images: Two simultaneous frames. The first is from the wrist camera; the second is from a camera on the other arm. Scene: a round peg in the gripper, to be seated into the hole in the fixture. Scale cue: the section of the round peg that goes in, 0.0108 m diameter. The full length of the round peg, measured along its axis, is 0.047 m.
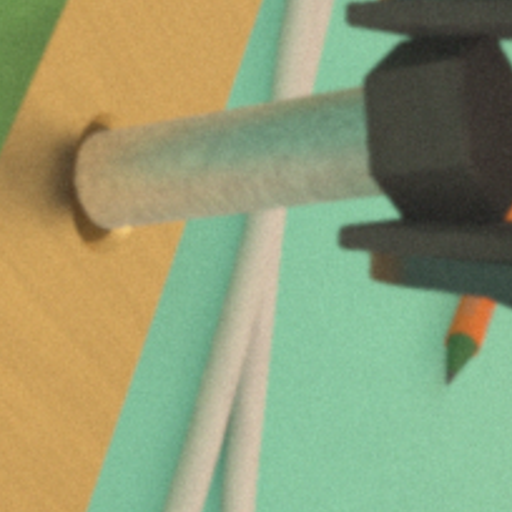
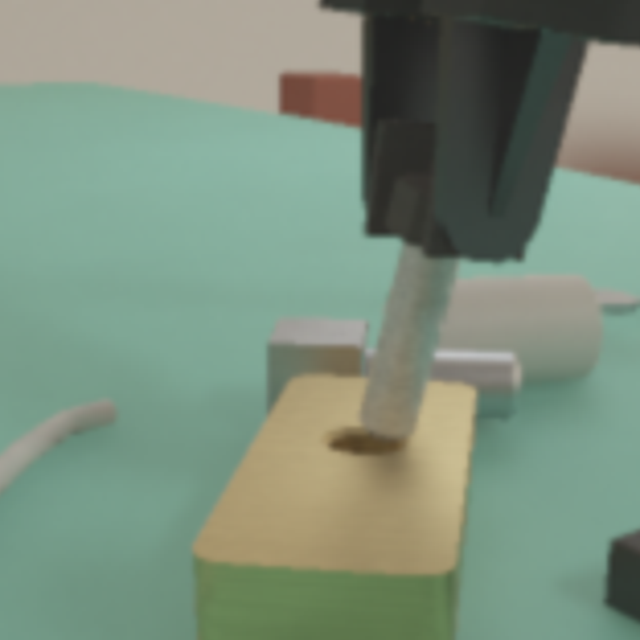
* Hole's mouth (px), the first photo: (106, 183)
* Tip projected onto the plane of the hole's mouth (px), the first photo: (88, 181)
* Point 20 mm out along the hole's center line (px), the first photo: (267, 191)
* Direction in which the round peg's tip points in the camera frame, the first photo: [-0.83, 0.12, 0.55]
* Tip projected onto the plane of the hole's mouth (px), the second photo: (384, 437)
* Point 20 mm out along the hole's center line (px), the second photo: (367, 334)
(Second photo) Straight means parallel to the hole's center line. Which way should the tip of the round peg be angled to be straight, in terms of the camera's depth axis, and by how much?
Toward the camera, 4°
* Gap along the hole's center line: 1.0 mm
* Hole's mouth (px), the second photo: (365, 440)
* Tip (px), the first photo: (96, 182)
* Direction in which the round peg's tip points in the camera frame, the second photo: [-0.28, 0.90, 0.32]
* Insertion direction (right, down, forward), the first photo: [-0.91, -0.04, 0.42]
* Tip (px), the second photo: (384, 432)
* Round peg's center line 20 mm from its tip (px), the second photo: (410, 333)
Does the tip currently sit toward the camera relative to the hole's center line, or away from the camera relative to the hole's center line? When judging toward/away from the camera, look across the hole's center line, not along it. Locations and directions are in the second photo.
Away
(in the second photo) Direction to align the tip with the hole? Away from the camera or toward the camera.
Toward
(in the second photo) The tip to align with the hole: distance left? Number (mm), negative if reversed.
3.6
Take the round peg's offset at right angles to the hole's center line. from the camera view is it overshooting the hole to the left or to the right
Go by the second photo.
to the right
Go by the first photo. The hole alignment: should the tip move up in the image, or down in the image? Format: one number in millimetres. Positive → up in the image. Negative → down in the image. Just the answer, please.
-0.1
